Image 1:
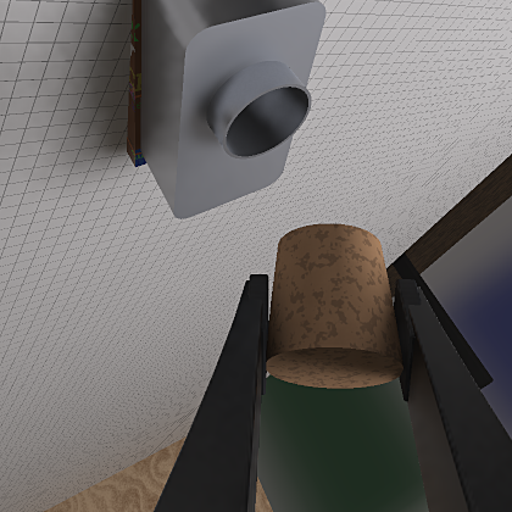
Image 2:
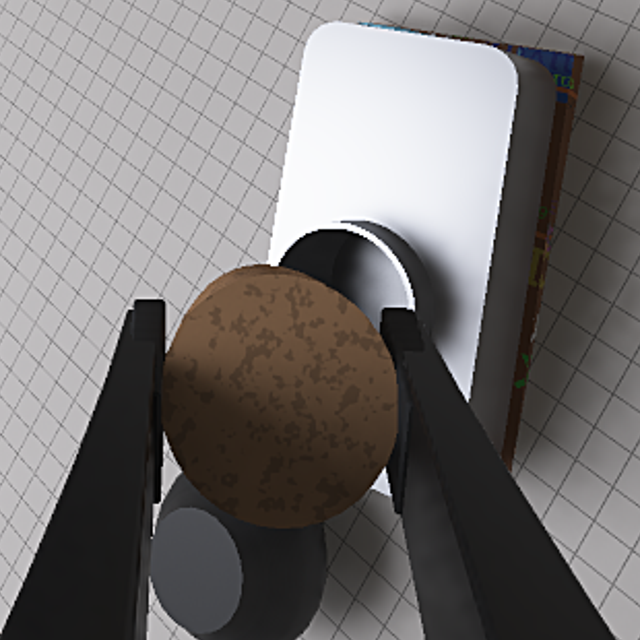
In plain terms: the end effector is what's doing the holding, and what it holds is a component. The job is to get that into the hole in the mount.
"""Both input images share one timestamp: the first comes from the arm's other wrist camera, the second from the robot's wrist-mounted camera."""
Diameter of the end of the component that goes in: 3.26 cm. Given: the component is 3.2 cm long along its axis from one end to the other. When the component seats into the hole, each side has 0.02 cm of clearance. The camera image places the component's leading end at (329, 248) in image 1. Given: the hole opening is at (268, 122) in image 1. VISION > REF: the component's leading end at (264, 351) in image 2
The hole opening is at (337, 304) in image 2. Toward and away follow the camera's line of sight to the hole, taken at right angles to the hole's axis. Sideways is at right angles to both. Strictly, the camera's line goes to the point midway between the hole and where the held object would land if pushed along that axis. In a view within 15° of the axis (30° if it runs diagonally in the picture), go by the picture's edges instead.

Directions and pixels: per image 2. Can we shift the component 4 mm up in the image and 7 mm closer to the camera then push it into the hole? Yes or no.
No. That move goes the wrong way. Tilt the component's back end 11.2° up in the image and 30.5° farther from the camera, pivoting on its leading end. Shift the component 4 mm up in the image and 7 mm farther from the camera. Then slide it straight in.

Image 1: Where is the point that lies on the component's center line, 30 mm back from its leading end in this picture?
(333, 359)

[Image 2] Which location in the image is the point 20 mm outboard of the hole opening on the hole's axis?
(296, 315)

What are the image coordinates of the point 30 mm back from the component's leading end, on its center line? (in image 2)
(277, 394)

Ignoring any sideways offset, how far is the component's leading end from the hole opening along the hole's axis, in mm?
49 mm

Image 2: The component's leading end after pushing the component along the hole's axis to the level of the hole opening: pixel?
(372, 317)

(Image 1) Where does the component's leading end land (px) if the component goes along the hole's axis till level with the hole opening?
(247, 129)
